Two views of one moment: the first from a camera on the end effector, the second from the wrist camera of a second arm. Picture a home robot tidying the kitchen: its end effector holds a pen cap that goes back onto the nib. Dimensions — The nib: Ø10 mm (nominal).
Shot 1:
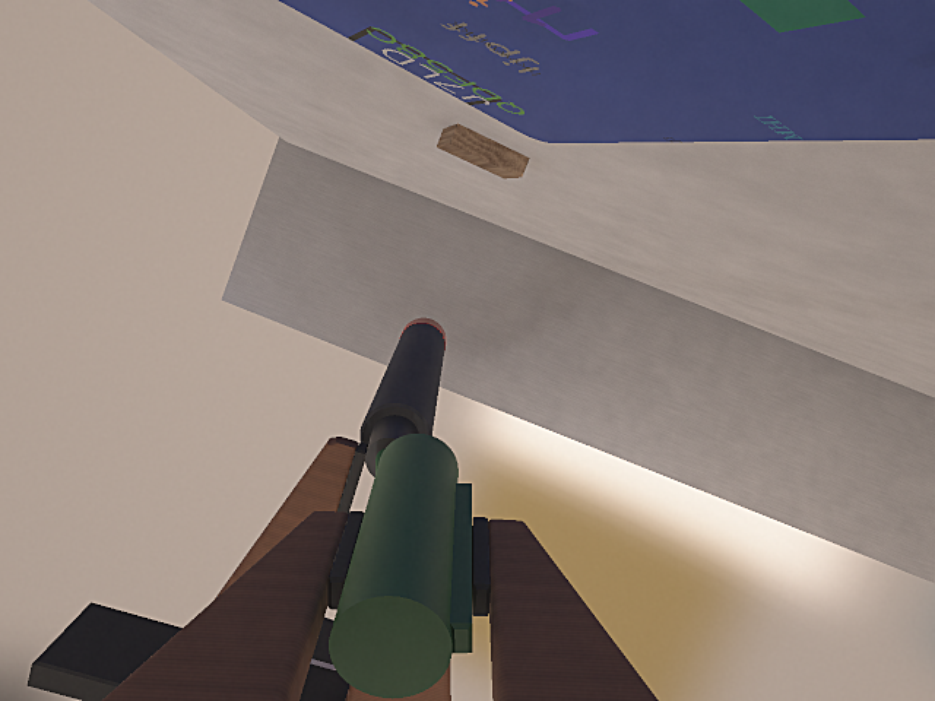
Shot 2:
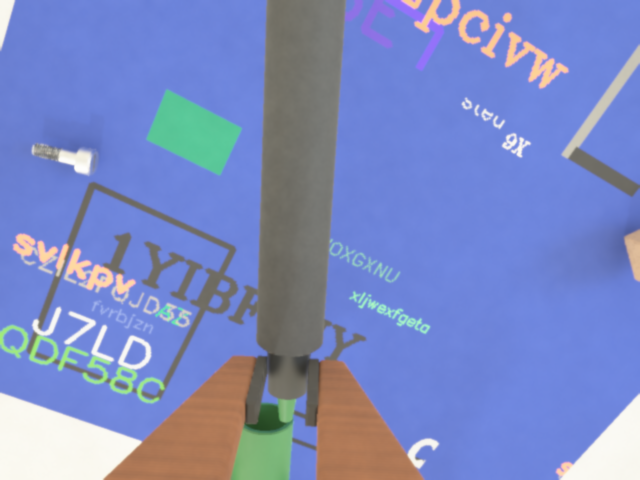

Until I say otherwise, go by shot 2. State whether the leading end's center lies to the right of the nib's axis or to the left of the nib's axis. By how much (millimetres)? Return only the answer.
4.9 mm left
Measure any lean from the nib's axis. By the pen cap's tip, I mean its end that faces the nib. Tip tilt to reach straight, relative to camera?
3° toward the camera.
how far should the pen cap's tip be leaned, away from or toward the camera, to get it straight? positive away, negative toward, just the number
-3°
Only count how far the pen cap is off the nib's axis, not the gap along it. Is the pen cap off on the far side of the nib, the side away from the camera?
Yes
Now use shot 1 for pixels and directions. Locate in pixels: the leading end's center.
(418, 469)
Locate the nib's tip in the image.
(384, 477)
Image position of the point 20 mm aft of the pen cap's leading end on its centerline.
(408, 533)
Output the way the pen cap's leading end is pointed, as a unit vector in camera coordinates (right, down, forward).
[0.00, -0.29, 0.96]
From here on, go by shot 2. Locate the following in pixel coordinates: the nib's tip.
(285, 418)
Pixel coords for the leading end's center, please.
(265, 417)
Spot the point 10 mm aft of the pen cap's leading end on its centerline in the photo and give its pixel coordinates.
(262, 454)
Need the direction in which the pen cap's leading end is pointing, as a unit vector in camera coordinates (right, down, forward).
[0.08, -0.98, -0.19]
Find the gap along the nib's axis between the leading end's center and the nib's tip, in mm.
3.3
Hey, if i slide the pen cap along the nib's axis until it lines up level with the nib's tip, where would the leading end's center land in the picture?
(265, 405)
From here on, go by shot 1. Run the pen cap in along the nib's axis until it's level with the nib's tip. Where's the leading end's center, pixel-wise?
(419, 462)
